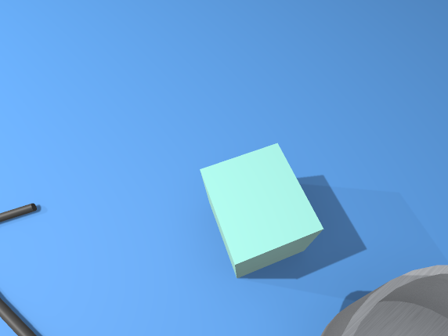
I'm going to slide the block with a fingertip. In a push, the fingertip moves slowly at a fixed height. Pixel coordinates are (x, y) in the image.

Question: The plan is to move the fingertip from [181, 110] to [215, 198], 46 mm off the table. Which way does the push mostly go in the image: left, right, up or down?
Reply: down

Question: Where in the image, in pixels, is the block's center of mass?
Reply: [256, 213]

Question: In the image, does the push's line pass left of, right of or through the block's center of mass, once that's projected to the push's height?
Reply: Left of it

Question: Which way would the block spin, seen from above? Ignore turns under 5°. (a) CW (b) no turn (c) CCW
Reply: c
